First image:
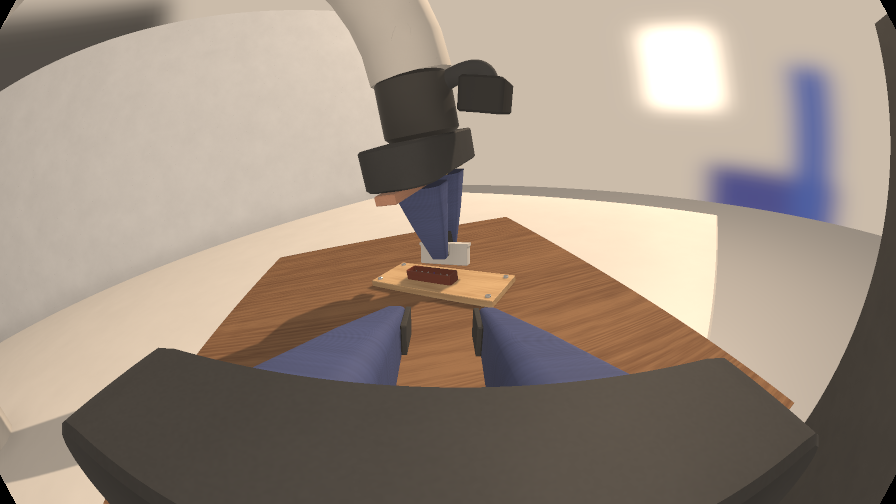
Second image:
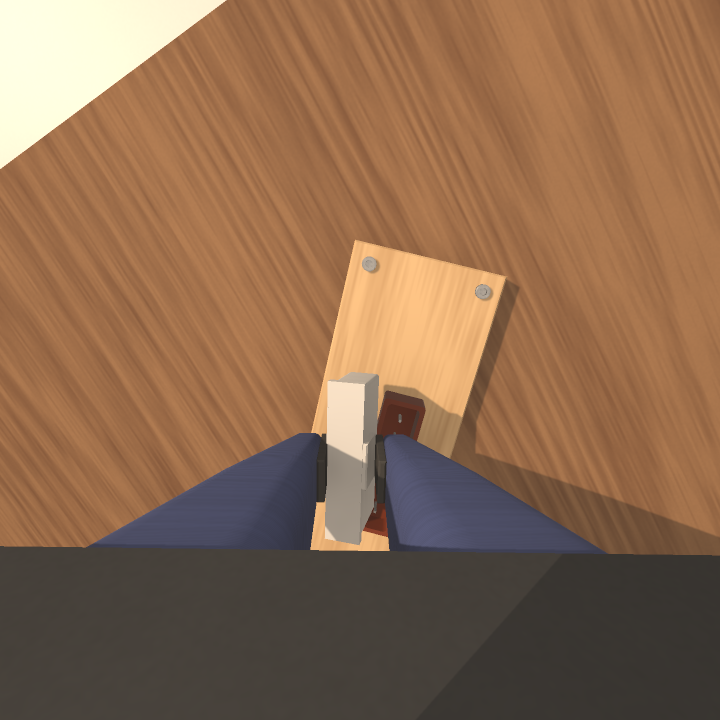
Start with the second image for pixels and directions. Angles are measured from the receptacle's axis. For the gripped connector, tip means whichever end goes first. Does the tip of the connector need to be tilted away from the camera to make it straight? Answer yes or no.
no
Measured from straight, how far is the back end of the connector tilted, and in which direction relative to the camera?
2°, toward the camera
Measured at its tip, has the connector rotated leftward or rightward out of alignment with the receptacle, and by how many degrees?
Rightward, 11°
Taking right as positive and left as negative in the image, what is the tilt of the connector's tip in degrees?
11°
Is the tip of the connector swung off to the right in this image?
Yes.
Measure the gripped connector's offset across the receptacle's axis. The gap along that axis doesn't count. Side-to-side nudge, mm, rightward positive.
8.0 mm
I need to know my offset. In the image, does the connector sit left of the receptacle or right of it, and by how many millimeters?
Left of it, 8.0 mm
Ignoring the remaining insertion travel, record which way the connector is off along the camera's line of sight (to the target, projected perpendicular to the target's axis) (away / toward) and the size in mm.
Toward, 9.6 mm
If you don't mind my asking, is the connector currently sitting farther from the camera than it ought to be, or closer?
closer
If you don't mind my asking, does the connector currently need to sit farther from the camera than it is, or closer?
farther
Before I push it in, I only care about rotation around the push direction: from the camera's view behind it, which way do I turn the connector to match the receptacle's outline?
Clockwise
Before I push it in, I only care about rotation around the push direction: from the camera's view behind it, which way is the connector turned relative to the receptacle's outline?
Counterclockwise
